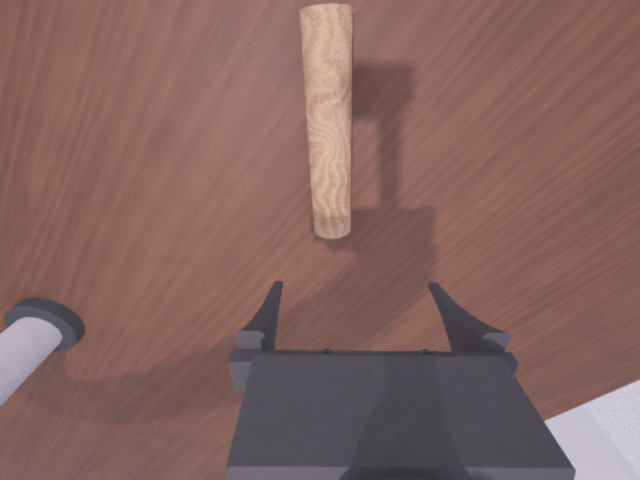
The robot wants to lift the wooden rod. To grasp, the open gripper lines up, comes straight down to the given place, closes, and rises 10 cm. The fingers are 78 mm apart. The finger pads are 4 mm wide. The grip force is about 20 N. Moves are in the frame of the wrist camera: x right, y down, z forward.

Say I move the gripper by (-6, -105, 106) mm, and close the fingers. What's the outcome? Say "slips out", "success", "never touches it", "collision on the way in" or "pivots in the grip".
success

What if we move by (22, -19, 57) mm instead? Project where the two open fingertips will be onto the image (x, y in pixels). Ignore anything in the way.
(322, 246) and (427, 247)

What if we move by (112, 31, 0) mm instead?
(492, 341) and (637, 343)

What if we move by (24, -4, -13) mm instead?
(329, 278) and (488, 280)

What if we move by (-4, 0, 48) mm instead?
(286, 272) and (396, 273)

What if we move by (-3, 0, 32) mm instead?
(285, 275) and (404, 276)

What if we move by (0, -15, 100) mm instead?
(297, 249) and (384, 250)

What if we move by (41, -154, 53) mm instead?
(348, 60) and (455, 61)

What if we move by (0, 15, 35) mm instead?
(289, 297) and (407, 298)
